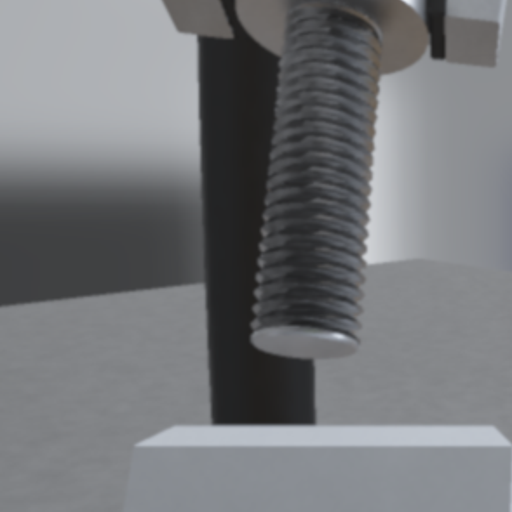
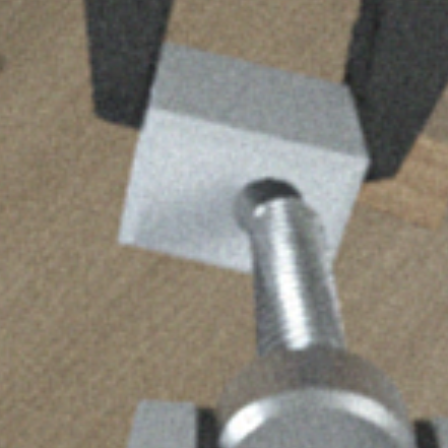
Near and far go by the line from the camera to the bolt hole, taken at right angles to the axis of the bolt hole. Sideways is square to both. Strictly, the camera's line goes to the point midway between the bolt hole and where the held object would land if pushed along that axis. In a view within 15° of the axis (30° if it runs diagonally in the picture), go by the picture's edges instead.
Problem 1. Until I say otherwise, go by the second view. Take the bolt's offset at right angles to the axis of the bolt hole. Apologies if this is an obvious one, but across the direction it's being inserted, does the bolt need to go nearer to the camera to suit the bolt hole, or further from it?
further

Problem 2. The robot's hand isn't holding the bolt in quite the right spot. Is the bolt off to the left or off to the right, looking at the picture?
It's off to the right.
